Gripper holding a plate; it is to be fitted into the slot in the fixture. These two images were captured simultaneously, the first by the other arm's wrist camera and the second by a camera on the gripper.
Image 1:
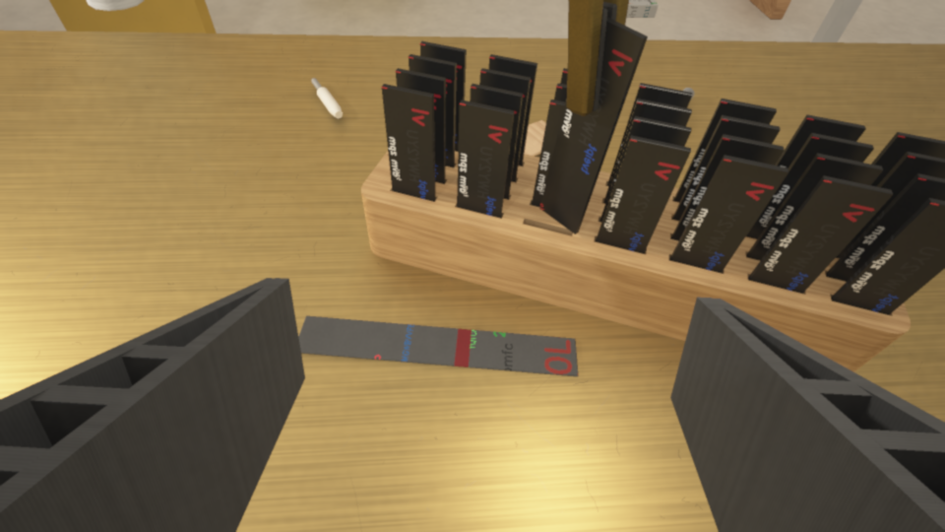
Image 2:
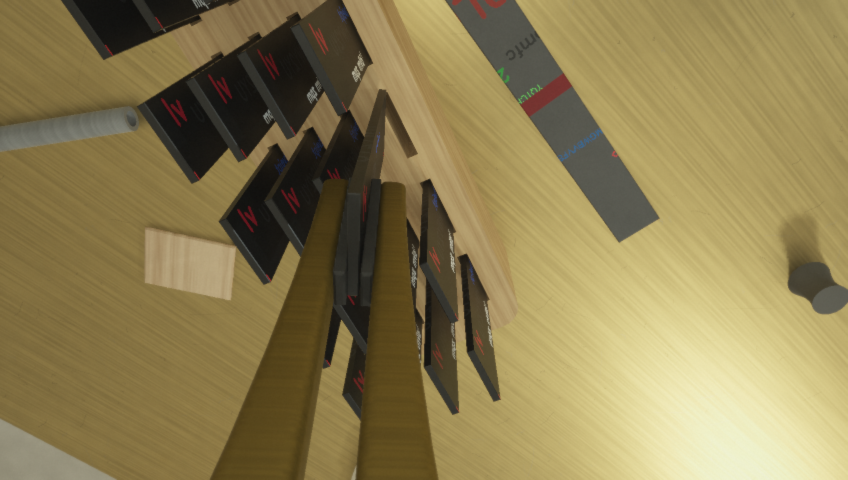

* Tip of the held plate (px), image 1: (558, 220)
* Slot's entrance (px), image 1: (547, 227)
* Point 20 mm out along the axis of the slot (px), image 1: (556, 190)
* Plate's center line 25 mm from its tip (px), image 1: (571, 175)
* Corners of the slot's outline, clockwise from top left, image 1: (524, 218), (573, 230), (572, 236), (522, 223)
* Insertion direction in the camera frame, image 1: [-0.04, 0.66, 0.75]
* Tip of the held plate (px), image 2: (381, 122)
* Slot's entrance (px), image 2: (397, 126)
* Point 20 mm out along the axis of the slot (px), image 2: (393, 149)
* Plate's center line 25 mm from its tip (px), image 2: (376, 147)
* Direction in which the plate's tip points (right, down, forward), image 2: [-0.01, -0.44, 0.90]
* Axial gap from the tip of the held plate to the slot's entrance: 2.0 mm
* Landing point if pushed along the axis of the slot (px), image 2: (382, 120)
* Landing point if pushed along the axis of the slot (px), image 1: (557, 223)
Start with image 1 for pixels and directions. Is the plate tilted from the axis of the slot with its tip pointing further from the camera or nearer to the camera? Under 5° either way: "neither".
neither
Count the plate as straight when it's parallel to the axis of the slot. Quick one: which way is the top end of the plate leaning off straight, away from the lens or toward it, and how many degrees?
Toward the lens, 3°
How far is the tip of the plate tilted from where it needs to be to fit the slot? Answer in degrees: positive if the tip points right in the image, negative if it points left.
-2°
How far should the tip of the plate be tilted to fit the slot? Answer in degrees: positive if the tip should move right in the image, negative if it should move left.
+2°
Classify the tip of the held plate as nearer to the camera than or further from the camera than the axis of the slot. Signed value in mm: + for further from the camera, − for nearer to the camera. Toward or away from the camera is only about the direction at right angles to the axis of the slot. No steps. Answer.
3.4
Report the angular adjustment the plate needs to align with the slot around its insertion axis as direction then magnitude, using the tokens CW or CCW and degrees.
CCW 29
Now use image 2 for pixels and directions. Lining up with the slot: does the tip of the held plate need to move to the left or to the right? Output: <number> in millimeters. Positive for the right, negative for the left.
5.0
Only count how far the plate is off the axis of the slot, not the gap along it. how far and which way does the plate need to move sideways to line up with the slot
5.0 mm right
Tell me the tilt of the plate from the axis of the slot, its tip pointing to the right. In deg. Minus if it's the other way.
-1
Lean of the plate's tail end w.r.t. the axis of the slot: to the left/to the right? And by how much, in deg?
Right, 1°
